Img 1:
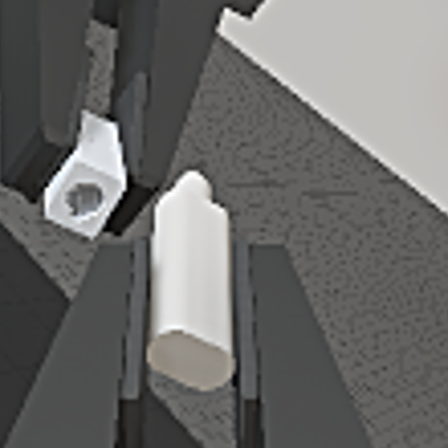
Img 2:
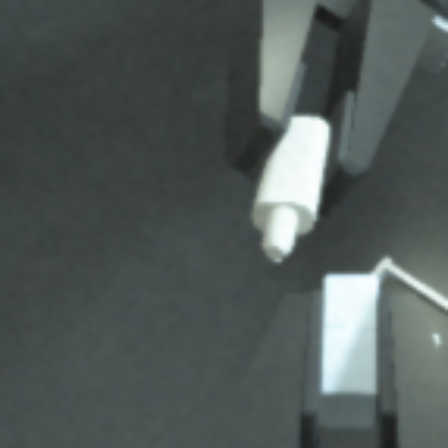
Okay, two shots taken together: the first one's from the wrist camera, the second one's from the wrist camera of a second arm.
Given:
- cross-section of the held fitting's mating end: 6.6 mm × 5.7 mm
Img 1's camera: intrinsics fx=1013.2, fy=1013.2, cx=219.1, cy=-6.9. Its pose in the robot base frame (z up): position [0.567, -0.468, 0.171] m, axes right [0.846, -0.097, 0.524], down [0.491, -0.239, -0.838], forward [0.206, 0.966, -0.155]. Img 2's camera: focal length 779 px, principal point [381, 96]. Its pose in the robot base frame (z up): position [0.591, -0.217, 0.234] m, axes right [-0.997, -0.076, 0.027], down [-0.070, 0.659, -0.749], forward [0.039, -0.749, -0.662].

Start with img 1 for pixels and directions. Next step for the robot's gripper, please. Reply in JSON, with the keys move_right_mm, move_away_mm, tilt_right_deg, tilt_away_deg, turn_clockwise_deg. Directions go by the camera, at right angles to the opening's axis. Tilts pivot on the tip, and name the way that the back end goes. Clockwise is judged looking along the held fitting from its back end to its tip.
{"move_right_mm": -18.6, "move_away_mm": -0.2, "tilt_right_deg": 10, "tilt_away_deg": -6, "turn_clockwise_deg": -1}
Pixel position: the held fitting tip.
[192, 179]
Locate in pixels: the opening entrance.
[85, 200]
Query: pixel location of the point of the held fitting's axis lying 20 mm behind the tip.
[191, 254]
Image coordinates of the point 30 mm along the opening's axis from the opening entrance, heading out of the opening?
[94, 301]
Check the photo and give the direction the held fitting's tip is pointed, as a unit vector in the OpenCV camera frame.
[-0.02, -0.41, 0.91]
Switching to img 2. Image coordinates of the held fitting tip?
[275, 252]
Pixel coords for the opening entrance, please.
[350, 294]
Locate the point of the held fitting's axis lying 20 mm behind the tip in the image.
[290, 188]
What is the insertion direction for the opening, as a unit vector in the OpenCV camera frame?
[0.02, 0.65, -0.76]
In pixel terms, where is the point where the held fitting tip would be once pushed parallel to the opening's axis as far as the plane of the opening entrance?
[274, 256]
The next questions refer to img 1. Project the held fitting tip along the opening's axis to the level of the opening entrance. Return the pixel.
[191, 177]
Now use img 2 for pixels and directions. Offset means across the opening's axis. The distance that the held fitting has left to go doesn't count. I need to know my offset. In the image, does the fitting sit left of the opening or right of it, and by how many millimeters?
Left of it, 15.0 mm
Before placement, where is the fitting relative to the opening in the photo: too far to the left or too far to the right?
It's too far to the left.
